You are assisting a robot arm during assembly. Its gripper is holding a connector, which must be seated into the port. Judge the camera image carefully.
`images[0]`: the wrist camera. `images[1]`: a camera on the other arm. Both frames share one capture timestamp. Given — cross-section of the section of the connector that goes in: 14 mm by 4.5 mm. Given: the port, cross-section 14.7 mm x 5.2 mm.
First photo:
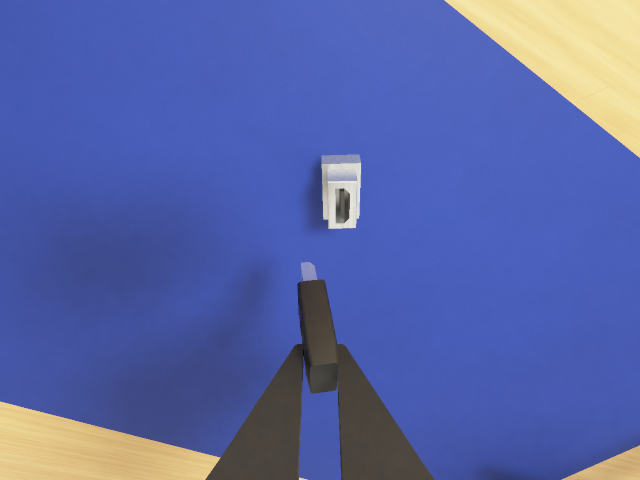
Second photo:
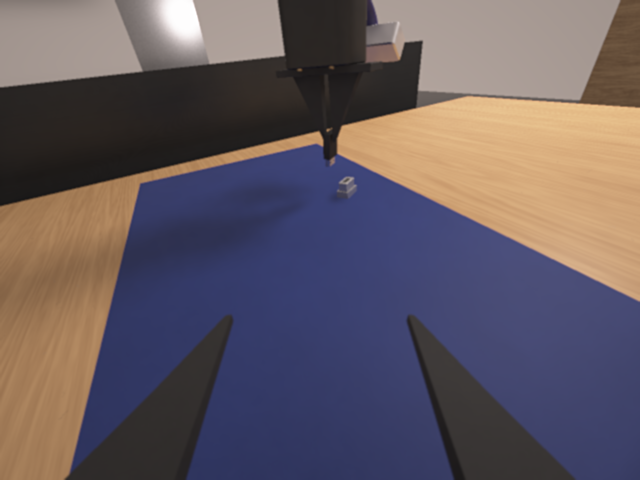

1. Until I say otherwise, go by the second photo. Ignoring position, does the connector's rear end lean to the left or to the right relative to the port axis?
right
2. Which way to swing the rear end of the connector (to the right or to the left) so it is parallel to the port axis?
left
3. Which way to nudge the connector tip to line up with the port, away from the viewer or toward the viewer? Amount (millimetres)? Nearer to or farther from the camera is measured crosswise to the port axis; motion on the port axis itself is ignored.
away, 5.1 mm
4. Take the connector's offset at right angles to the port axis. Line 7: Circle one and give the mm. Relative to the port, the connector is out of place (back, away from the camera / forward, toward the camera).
Forward, toward the camera, 5.1 mm
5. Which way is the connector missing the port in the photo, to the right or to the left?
It's missing it to the left.
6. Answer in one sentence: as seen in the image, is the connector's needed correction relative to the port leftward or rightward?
Its needed correction is rightward.
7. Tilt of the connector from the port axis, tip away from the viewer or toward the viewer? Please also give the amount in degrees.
away, 9 degrees
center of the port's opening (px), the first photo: (342, 206)
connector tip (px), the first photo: (307, 276)
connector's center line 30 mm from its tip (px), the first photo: (320, 357)
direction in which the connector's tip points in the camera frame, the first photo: [-0.14, -0.67, 0.73]
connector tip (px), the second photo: (330, 164)
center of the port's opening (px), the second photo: (346, 180)
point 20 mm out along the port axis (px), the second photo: (345, 163)
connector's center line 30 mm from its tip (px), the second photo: (330, 138)
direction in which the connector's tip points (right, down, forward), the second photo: [0.03, 0.72, 0.69]
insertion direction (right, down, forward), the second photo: [0.09, 0.82, 0.56]
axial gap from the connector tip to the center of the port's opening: 22.3 mm
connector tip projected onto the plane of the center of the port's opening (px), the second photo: (331, 183)
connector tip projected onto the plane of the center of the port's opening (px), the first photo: (309, 236)
